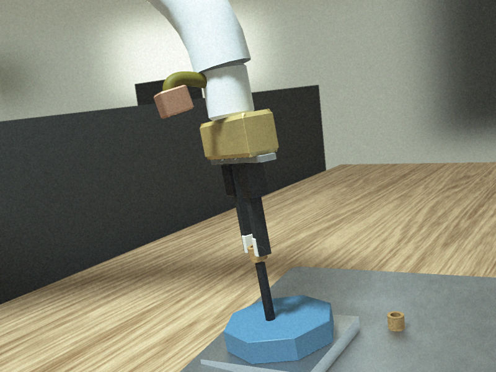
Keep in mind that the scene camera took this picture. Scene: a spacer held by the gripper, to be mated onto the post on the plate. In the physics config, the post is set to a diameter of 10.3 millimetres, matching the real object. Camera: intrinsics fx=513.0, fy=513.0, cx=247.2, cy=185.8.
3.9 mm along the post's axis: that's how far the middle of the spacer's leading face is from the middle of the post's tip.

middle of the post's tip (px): (260, 263)
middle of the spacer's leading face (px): (259, 259)
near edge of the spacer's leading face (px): (260, 262)
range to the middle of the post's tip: 53.5 cm
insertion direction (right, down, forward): [0.18, 0.97, 0.13]
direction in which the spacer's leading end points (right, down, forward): [0.29, 0.95, 0.16]
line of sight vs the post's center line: 74°
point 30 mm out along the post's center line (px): (254, 235)
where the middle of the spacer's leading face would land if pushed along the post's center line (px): (260, 263)
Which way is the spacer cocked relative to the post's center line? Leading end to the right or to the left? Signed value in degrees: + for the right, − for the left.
6
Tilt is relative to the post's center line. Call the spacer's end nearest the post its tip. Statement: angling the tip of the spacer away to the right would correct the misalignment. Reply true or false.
false
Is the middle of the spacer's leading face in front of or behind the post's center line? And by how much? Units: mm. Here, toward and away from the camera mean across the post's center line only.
Hard to tell from this view: probably between 5 mm in front and 11 mm behind. A closer look or another angle would help.
